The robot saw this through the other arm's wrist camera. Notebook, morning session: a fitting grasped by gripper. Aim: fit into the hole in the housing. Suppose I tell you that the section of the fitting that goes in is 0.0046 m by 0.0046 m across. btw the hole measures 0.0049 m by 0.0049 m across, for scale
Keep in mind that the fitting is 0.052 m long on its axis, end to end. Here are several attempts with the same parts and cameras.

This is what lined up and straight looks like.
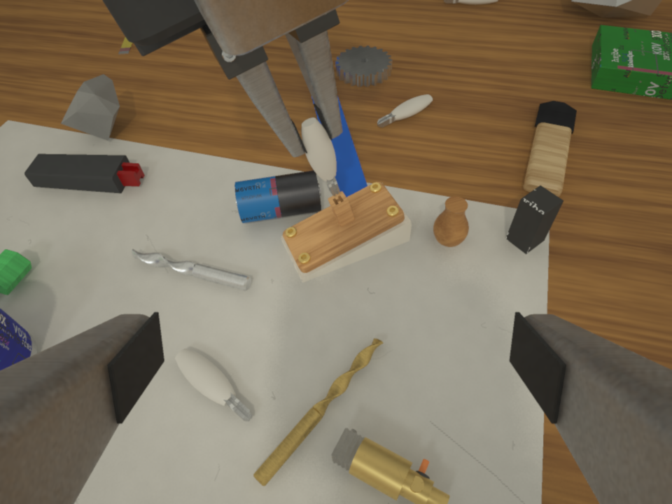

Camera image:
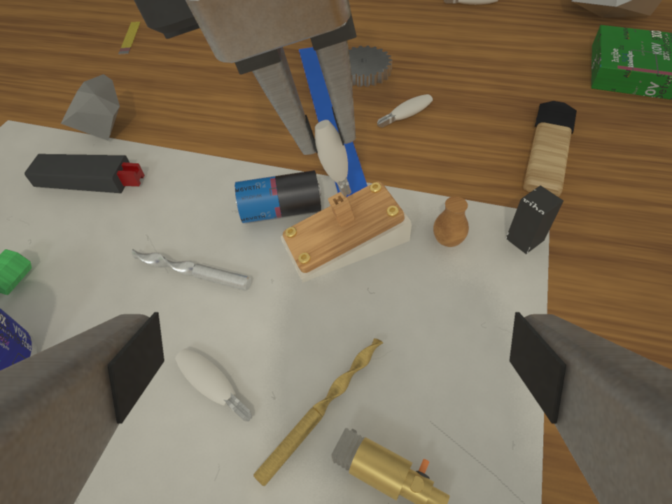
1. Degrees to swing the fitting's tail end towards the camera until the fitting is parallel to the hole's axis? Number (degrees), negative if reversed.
0

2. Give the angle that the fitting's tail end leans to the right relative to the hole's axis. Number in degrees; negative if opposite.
0

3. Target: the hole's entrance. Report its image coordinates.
(338, 200)

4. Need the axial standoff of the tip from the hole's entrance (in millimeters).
2.2

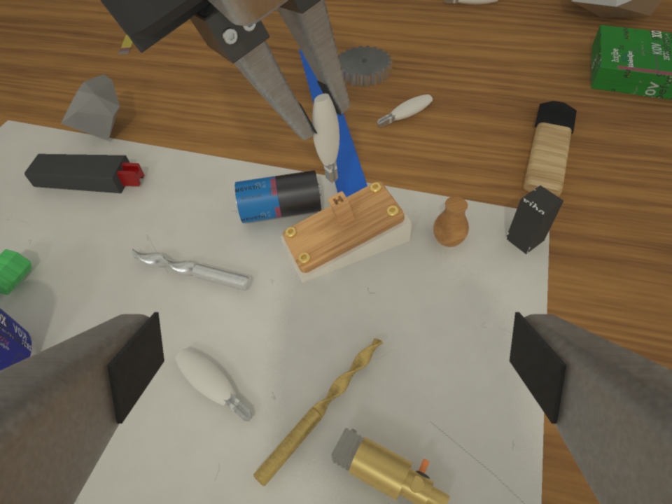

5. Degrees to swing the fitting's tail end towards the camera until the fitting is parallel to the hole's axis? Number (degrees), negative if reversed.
1

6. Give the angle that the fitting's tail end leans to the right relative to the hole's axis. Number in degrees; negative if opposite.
9

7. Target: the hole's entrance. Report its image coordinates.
(338, 200)

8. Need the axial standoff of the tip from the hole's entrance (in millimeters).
14.6

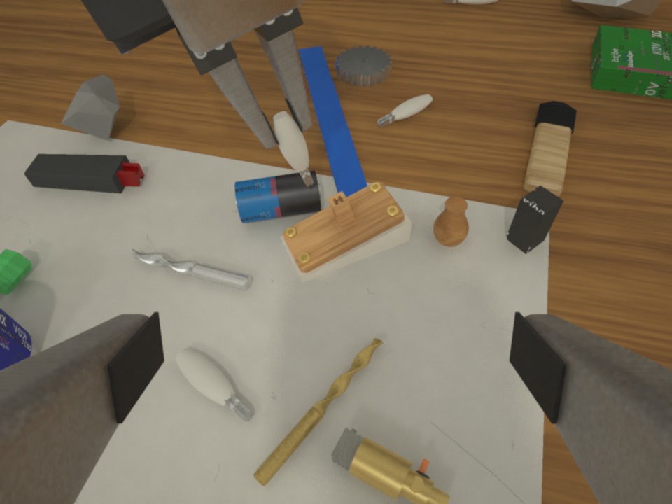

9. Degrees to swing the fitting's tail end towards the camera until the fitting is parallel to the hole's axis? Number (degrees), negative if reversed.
1

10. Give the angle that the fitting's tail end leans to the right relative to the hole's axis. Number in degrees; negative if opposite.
0

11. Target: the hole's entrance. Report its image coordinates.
(338, 200)

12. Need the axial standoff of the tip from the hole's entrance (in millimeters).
0.2

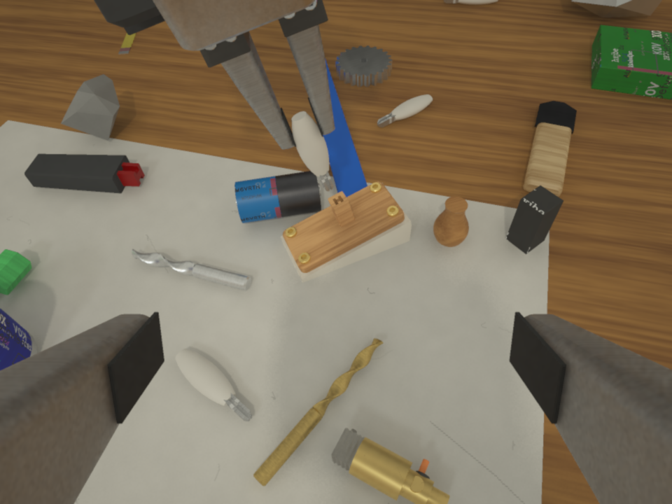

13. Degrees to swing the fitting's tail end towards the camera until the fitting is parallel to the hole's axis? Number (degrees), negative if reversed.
0

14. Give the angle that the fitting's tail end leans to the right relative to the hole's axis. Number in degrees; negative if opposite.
-1

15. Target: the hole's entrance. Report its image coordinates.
(338, 200)

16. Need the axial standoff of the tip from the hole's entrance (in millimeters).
11.4

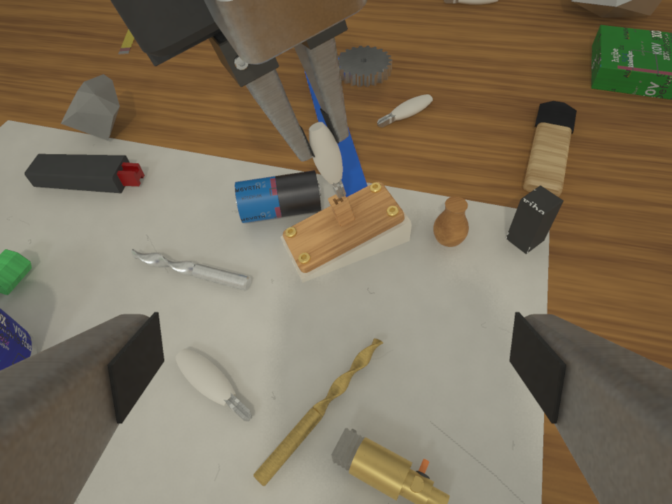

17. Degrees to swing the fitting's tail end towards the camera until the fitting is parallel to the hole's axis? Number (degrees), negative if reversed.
0

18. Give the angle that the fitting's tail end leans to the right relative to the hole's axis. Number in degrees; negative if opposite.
0

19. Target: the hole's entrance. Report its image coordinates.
(338, 200)

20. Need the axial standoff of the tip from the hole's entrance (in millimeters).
1.5
